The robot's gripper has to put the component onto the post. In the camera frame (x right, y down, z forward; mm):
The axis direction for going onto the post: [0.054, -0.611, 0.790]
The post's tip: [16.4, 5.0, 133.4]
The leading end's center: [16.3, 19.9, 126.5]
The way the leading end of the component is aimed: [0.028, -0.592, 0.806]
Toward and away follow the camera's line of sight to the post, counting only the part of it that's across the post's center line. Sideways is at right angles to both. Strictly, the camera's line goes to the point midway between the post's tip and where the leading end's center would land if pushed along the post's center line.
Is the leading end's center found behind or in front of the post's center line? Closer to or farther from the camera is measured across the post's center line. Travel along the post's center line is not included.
behind
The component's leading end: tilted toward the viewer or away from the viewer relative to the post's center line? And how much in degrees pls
away, 1°
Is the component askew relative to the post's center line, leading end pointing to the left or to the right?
left
